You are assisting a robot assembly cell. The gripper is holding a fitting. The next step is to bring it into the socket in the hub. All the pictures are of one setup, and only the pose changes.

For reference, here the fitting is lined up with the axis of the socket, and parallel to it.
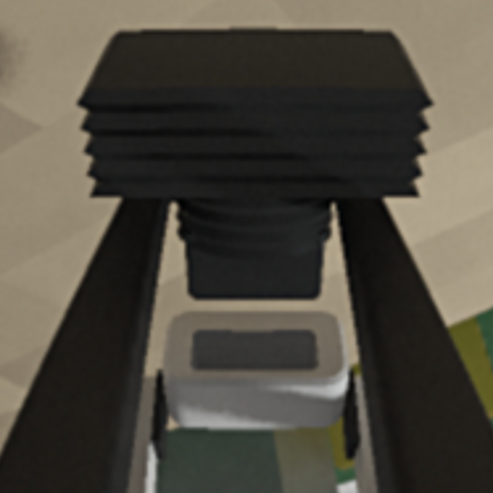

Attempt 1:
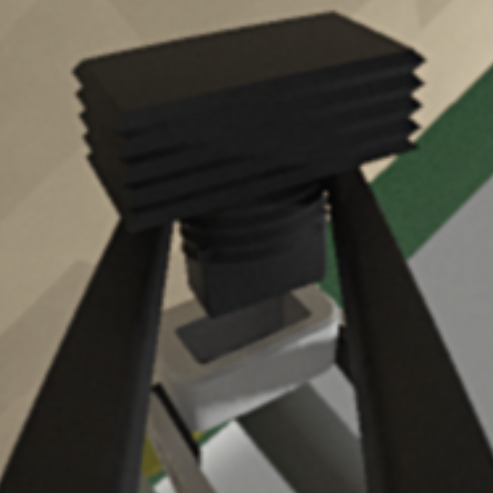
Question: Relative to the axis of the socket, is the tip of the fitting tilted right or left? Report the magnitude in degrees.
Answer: right, 1.8 degrees

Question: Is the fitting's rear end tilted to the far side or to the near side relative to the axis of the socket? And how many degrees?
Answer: far side, 1.7 degrees

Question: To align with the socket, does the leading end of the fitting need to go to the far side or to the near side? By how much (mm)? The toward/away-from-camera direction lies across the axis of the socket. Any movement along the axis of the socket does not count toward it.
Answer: near side, 0.1 mm

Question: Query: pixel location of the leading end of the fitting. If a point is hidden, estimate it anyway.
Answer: [257, 285]

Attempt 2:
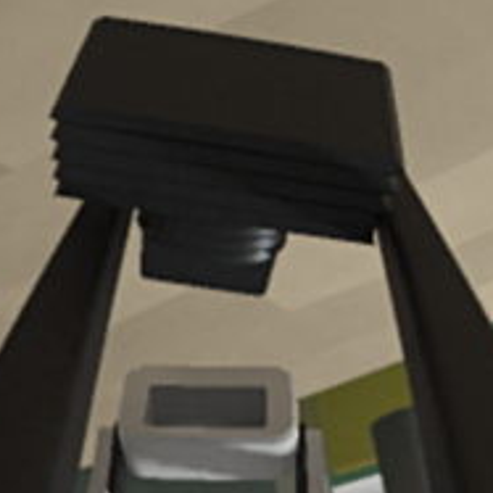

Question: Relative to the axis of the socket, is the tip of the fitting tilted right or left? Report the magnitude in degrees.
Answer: left, 7.8 degrees

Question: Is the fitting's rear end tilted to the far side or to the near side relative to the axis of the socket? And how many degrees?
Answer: near side, 12.7 degrees

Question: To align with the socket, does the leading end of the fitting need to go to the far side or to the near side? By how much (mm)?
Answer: near side, 11.0 mm

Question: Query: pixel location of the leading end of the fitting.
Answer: [204, 268]
